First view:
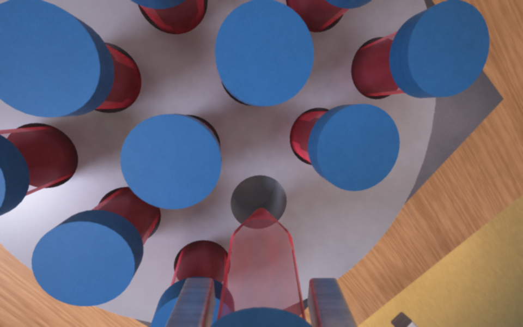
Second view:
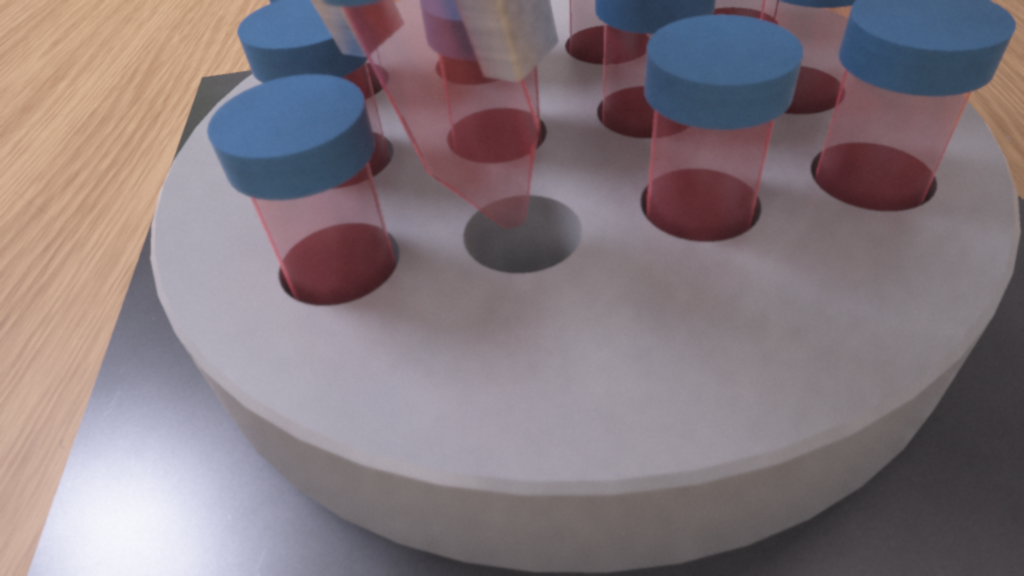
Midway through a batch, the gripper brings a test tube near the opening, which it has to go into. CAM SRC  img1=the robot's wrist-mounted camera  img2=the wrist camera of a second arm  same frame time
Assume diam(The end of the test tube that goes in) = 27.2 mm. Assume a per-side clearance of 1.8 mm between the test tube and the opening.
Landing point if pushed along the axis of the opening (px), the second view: (515, 239)
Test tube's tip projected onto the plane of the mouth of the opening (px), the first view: (259, 208)
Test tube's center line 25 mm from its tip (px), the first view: (261, 246)
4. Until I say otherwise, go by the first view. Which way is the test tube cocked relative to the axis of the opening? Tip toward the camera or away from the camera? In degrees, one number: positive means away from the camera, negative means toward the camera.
-8
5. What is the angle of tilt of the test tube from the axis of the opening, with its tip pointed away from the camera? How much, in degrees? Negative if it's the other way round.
-8
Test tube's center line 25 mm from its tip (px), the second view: (479, 139)
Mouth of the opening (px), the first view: (259, 202)
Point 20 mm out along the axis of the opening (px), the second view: (516, 168)
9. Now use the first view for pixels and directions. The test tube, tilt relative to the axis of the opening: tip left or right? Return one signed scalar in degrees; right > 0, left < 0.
11
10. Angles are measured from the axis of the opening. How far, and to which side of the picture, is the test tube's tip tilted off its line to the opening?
11° to the right
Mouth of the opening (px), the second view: (522, 232)
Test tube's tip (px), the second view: (513, 218)
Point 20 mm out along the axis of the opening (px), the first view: (264, 217)
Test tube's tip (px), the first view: (261, 213)
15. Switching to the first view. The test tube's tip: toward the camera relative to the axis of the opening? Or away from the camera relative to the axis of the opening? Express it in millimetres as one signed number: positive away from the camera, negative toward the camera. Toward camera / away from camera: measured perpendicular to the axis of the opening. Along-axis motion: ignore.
3.3
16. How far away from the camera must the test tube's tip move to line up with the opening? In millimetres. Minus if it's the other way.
-3.3
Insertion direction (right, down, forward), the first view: [-0.14, -0.20, 0.97]
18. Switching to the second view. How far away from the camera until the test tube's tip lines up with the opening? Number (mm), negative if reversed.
2.7
